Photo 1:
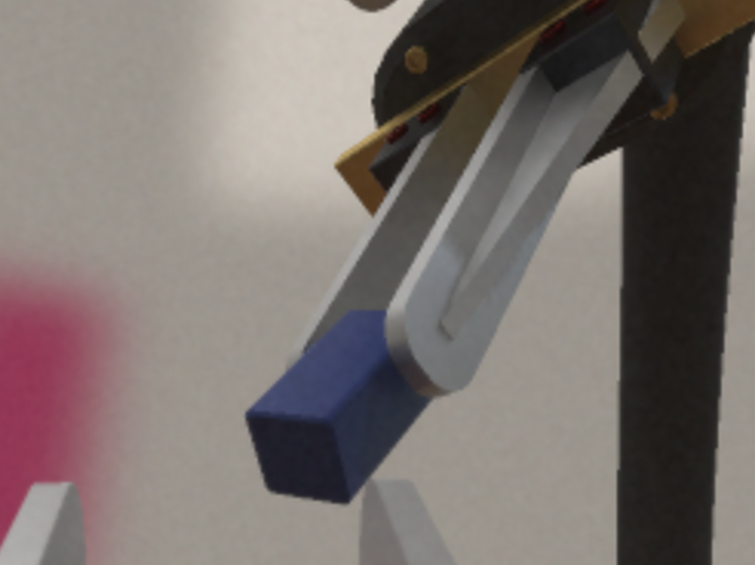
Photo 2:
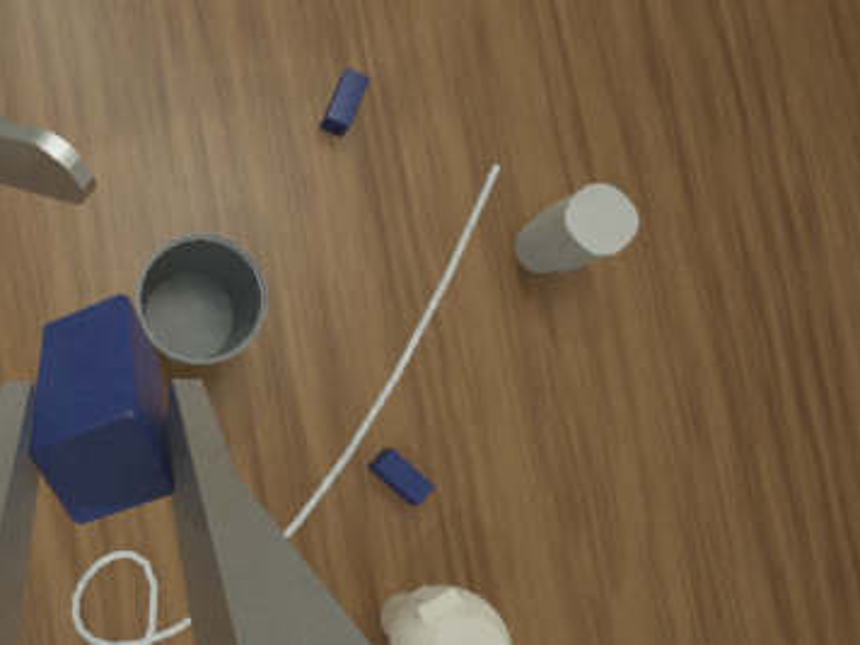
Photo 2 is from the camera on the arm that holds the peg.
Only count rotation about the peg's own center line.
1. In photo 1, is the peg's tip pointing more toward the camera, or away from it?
toward
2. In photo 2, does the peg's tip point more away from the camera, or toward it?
away
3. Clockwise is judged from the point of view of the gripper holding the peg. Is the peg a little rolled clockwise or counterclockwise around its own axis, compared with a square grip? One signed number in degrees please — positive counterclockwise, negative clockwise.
24
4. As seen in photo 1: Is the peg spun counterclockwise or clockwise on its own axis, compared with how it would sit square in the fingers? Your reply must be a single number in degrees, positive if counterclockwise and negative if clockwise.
-24
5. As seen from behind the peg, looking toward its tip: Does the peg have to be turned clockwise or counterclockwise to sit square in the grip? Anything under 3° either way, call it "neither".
clockwise
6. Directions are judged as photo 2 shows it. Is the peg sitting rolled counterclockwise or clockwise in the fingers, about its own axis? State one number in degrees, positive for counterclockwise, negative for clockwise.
24
